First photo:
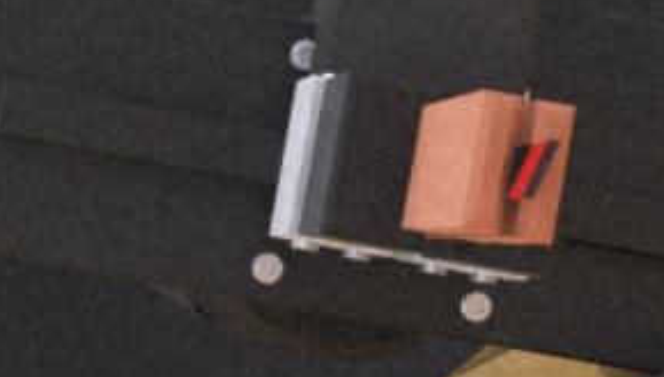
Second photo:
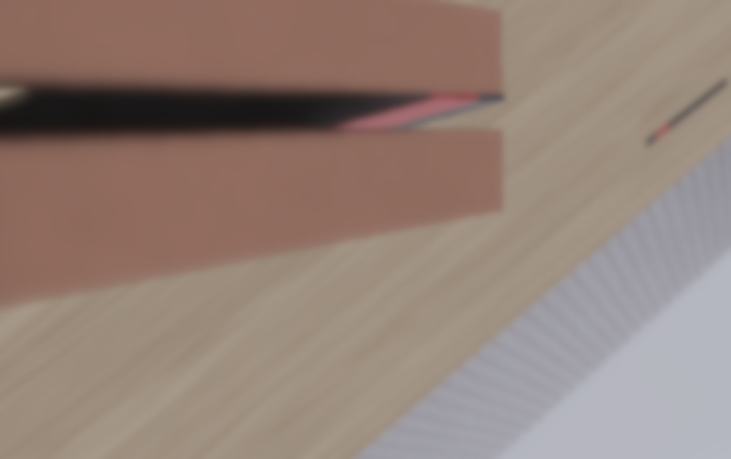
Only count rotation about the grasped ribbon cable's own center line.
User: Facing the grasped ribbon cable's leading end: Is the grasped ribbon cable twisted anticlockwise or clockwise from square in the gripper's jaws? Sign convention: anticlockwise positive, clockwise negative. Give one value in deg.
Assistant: -15
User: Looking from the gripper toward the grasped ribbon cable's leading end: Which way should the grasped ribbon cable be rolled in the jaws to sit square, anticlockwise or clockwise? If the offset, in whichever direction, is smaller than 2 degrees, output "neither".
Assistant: clockwise
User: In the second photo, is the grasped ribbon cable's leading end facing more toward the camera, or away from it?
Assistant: away
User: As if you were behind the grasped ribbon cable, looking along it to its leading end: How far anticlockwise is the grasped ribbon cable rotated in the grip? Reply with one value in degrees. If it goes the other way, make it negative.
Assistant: 15
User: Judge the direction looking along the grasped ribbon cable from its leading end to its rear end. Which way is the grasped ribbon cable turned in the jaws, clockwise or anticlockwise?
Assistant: clockwise
